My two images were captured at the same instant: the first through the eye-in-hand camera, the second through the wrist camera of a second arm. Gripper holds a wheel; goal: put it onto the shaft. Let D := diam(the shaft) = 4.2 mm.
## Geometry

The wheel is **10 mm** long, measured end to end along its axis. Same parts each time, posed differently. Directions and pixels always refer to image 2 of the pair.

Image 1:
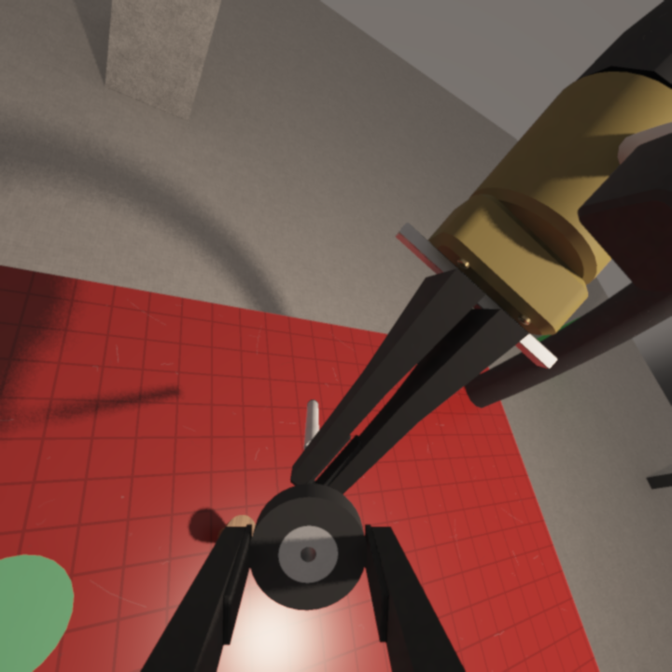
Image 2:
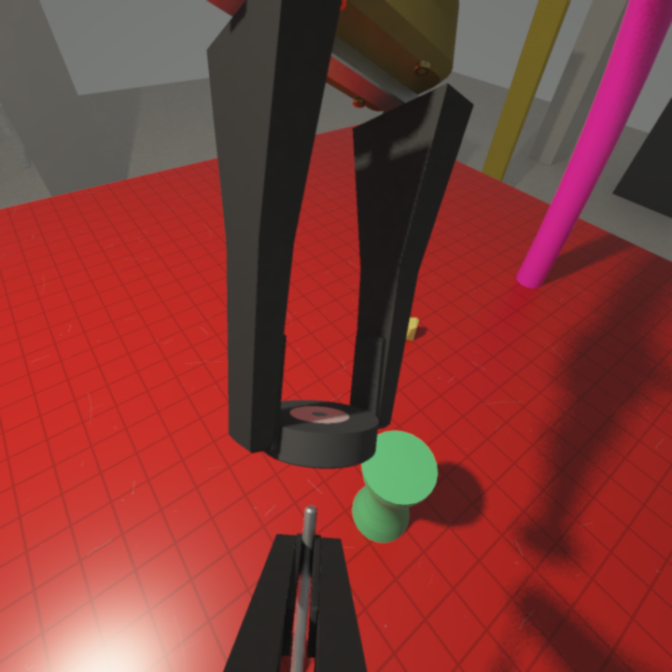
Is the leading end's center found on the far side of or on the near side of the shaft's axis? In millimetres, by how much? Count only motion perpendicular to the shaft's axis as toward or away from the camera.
0 mm
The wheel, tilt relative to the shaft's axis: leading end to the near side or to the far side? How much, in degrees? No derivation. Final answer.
0 degrees
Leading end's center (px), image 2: (316, 445)
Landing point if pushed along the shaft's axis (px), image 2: (311, 507)
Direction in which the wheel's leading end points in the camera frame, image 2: [-0.09, 0.99, 0.06]

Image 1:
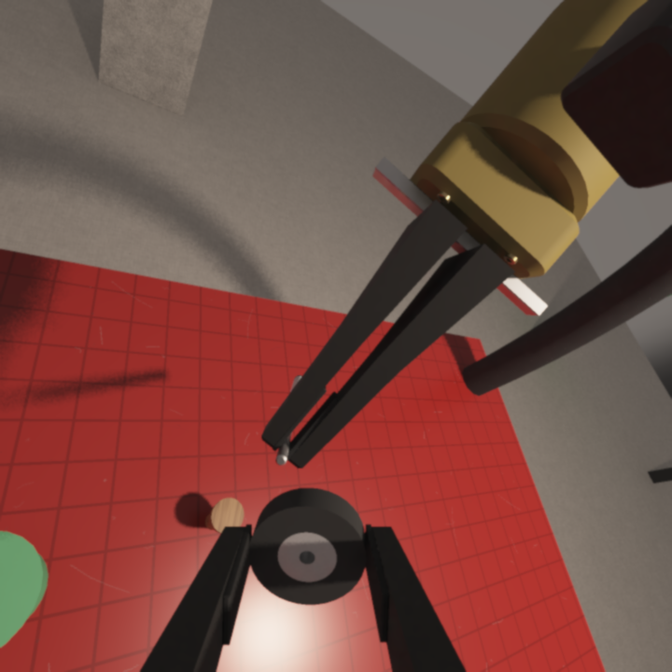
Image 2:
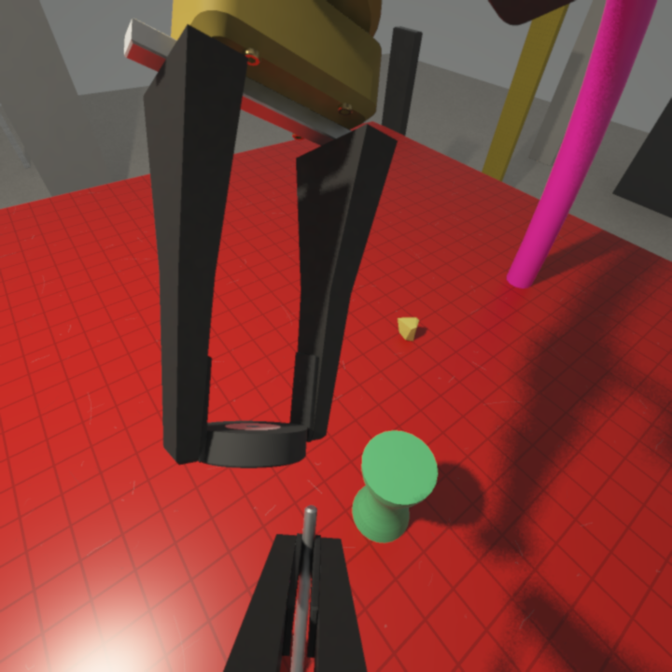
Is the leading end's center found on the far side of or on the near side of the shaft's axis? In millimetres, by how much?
11 mm to the far side
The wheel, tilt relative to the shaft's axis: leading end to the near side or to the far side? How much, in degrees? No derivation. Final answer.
11 degrees to the near side
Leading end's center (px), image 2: (251, 456)
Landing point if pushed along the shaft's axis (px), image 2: (248, 488)
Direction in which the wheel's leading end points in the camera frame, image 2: [-0.04, 0.99, -0.13]

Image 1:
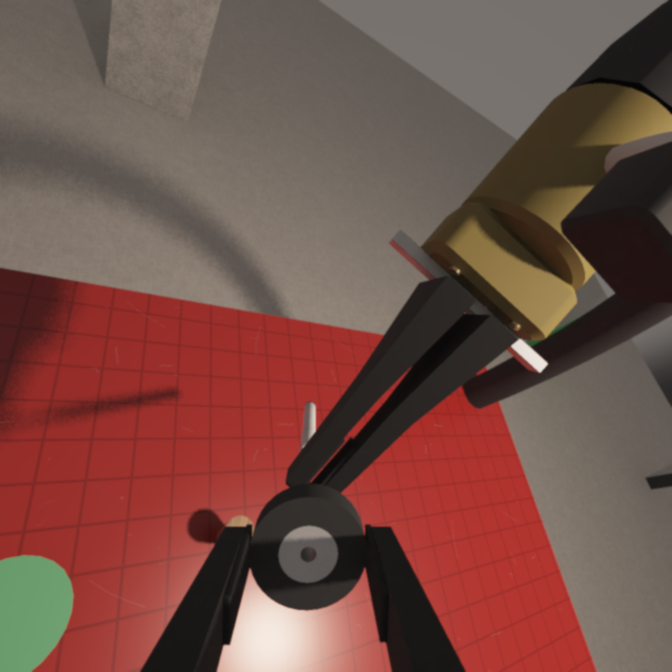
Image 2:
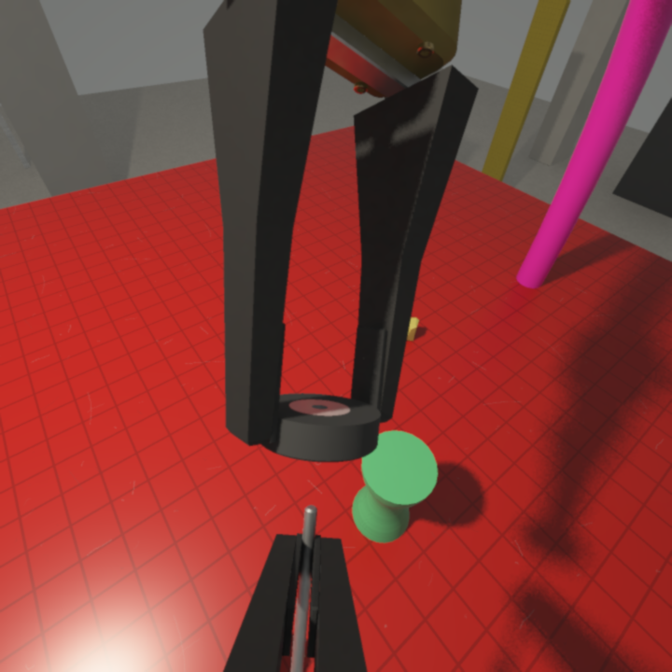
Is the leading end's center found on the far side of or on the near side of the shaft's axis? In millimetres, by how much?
3 mm to the near side
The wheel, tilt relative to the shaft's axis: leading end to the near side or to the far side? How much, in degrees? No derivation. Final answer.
0 degrees
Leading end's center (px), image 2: (316, 439)
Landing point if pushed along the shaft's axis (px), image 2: (310, 512)
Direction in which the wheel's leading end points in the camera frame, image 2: [-0.09, 0.99, 0.06]

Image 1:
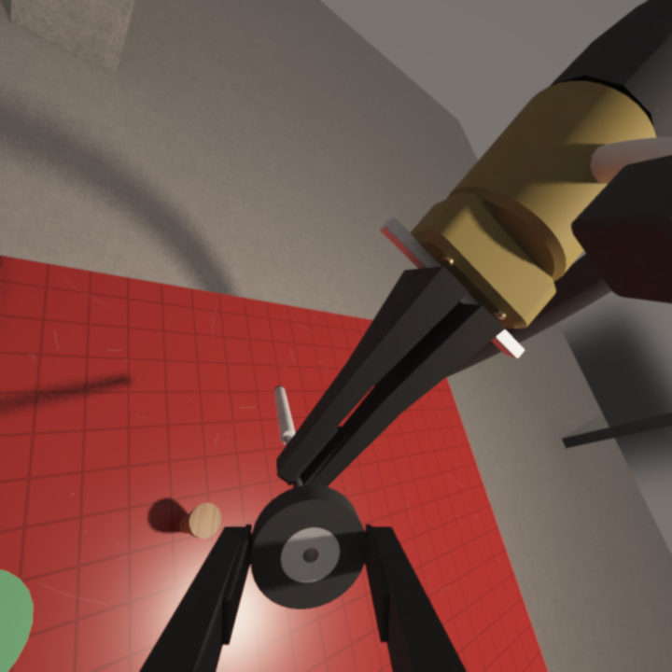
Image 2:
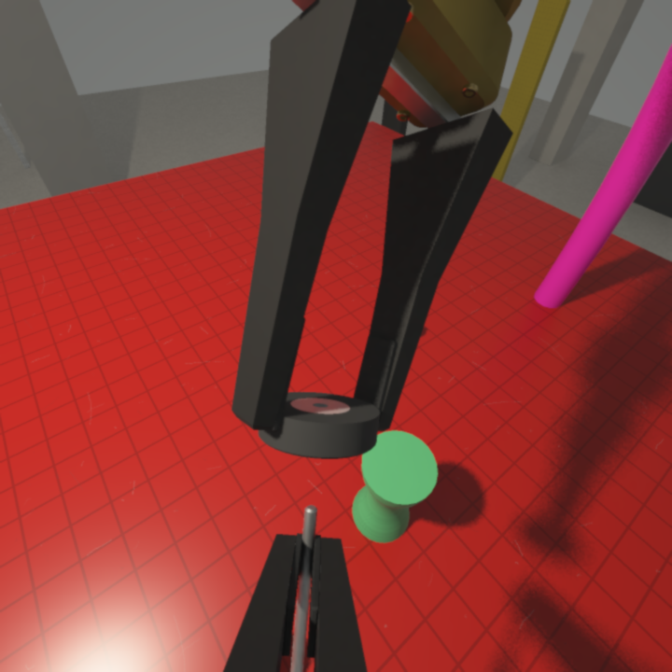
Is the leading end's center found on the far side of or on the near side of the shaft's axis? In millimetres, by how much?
0 mm
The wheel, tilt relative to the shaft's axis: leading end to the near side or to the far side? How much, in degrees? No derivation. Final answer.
0 degrees
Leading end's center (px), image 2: (317, 436)
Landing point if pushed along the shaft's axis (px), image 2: (311, 507)
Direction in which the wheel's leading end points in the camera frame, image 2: [-0.09, 0.99, 0.06]

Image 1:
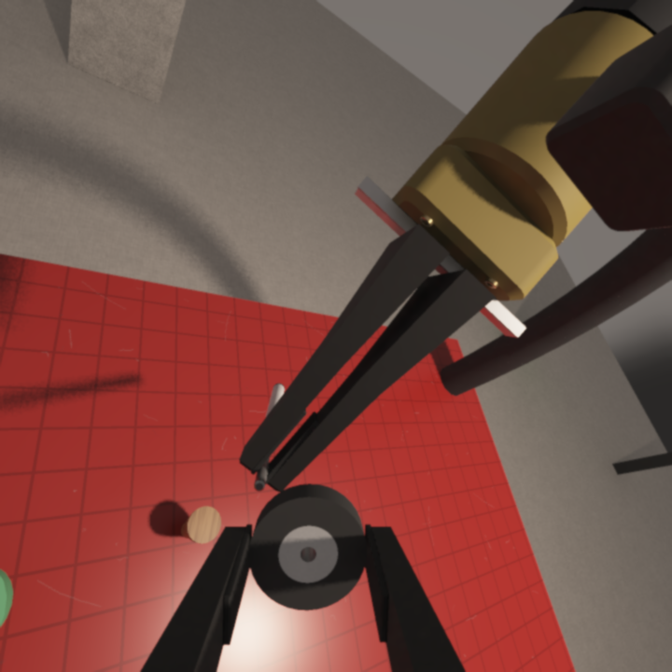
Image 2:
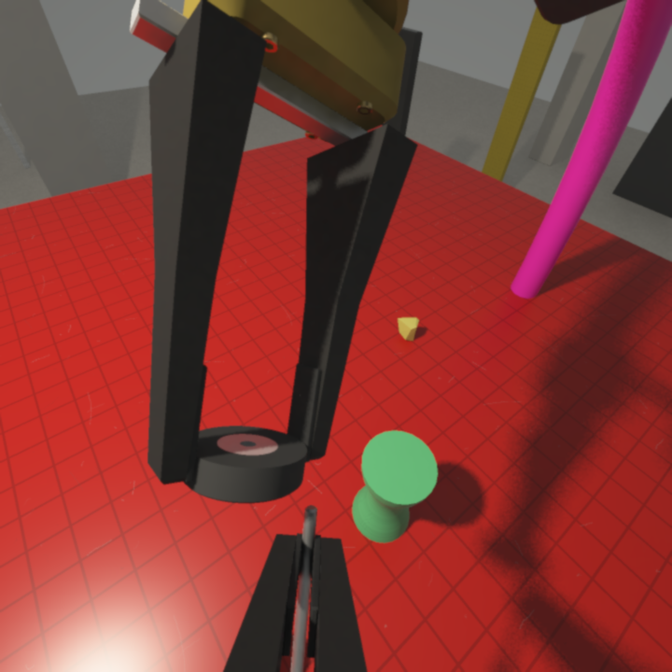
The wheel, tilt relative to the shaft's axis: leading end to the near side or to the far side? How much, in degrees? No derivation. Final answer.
1 degree to the near side
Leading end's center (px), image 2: (243, 475)
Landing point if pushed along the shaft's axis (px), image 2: (241, 503)
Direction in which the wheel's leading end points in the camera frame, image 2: [-0.14, 0.99, 0.03]
